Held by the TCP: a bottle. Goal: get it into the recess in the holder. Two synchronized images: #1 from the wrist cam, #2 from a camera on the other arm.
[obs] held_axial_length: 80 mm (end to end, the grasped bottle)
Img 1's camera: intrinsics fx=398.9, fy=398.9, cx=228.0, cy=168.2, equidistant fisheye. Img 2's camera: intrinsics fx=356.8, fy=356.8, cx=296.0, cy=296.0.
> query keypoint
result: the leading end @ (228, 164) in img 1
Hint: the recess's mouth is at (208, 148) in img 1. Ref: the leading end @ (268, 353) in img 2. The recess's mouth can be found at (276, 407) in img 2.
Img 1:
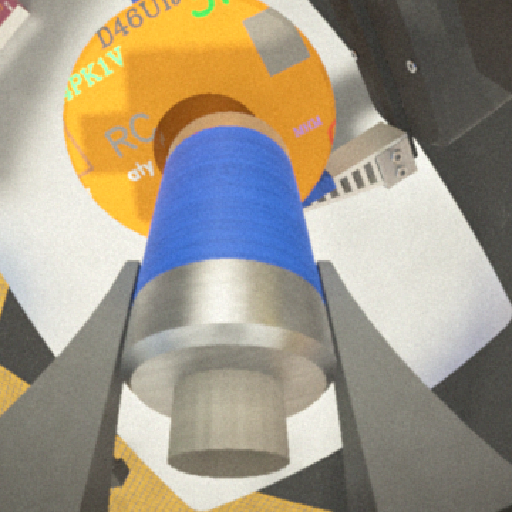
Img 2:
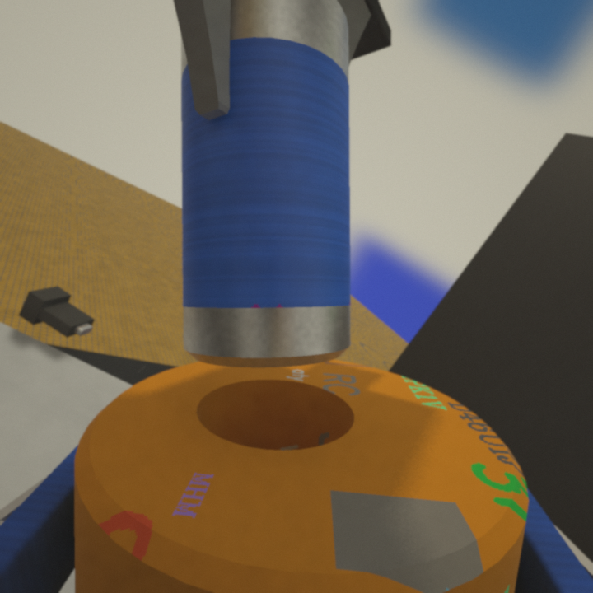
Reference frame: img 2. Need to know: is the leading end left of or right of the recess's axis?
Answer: Left
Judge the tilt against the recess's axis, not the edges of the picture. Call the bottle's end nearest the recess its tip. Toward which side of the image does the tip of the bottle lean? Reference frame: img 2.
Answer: Right
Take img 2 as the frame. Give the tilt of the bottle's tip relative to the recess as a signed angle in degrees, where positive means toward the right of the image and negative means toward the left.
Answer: +4°
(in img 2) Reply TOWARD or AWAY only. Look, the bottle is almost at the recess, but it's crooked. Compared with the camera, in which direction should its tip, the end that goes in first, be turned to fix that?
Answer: AWAY
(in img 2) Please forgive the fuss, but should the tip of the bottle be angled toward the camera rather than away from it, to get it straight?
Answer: No
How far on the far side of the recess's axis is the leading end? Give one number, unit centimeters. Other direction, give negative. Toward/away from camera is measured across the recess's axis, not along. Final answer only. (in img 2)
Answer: -0.46
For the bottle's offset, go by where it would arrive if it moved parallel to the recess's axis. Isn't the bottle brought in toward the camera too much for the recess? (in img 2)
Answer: Yes
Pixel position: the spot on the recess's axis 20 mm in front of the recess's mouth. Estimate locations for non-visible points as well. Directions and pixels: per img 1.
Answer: (210, 175)
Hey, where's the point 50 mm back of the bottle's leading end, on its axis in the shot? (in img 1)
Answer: (228, 308)
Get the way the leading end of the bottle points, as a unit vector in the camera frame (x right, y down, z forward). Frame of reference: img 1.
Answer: [0.00, -0.53, 0.85]
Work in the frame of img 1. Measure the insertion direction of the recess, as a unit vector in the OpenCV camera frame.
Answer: [-0.07, -0.42, 0.91]
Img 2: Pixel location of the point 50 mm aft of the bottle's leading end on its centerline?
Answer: (266, 115)
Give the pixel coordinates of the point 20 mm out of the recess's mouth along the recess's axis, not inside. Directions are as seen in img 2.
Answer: (282, 321)
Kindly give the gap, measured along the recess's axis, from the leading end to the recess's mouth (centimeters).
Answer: 1.40 cm
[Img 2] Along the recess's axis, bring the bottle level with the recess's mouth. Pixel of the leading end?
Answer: (264, 416)
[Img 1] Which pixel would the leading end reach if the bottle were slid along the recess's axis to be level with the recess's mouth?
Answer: (225, 146)
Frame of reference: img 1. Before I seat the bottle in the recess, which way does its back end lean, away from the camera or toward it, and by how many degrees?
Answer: Away from the camera, by 7 degrees.
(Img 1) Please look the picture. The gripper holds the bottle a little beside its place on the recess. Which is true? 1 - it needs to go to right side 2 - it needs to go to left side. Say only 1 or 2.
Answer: 2
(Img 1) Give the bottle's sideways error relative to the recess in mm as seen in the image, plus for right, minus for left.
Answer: +5.2 mm
